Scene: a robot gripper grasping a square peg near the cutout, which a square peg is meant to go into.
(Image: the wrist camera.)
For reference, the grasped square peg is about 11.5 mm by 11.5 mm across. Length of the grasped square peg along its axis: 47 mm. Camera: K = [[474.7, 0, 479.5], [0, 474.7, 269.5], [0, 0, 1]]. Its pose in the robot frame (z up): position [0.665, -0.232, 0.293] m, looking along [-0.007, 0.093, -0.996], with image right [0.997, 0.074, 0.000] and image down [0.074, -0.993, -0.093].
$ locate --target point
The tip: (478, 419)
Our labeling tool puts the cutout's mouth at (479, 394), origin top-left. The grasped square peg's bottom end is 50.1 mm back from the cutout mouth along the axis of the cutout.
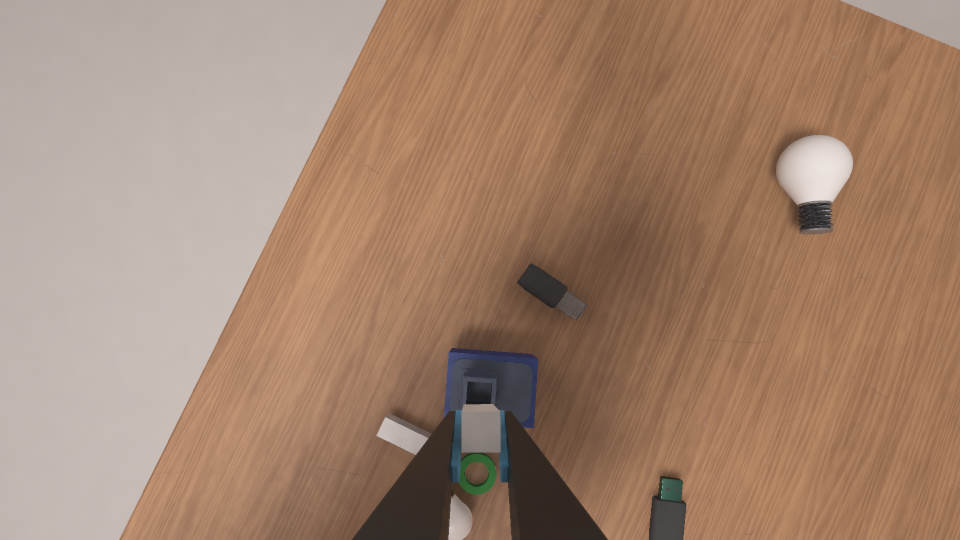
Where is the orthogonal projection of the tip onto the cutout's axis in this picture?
(478, 416)
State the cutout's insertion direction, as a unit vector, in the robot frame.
[0.00, 0.00, -1.00]
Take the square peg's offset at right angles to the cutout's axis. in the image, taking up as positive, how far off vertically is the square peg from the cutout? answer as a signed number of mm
-1.2 mm
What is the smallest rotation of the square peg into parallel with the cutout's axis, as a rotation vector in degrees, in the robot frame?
[8, -1, 0]
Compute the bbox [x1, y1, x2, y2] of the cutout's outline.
[465, 381, 492, 408]
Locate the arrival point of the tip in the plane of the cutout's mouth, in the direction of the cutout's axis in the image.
(478, 397)
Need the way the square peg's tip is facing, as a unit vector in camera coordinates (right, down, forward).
[-0.02, 0.23, 0.97]
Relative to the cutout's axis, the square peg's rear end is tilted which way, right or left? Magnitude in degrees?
Right, 1°
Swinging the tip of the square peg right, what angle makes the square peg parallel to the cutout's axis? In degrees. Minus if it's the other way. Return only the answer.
1
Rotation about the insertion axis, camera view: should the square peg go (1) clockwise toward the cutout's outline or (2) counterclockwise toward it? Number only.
1
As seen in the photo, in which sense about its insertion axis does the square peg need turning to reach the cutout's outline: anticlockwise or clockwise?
clockwise
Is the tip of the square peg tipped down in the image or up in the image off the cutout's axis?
Down
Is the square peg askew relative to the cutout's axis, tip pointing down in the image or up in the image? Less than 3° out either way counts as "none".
Down
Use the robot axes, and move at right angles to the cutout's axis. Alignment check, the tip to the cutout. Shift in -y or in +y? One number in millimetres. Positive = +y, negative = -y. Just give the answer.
1.2
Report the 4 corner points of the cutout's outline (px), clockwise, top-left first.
(467, 381), (492, 383), (490, 408), (465, 406)
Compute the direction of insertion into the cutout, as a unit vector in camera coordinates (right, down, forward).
[0.00, 0.09, 1.00]
